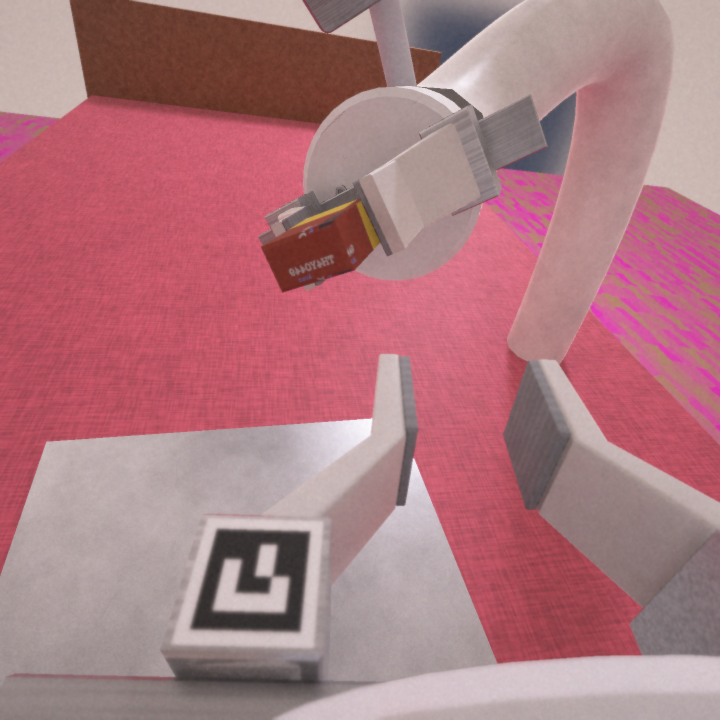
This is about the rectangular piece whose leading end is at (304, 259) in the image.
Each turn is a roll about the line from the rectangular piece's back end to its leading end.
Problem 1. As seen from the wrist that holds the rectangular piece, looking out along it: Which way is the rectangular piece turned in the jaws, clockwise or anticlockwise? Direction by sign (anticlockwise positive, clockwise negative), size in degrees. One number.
5.3

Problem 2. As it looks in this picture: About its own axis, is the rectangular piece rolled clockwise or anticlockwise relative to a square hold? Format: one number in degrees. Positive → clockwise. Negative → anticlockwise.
5.3
